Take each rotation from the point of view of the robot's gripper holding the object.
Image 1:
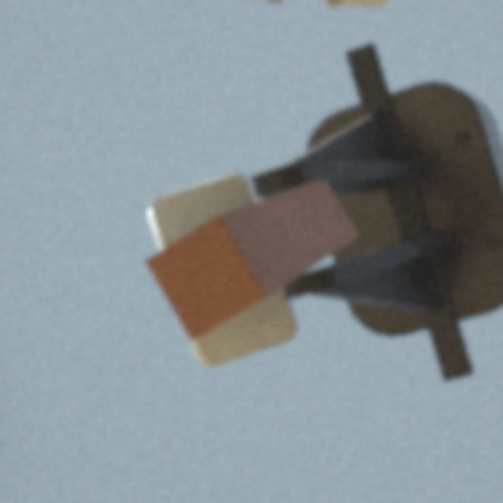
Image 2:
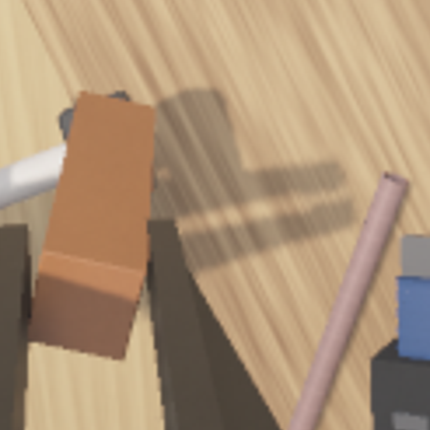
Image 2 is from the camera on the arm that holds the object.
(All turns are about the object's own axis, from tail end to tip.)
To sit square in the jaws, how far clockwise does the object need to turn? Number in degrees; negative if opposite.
-13.7
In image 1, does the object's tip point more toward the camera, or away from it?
toward
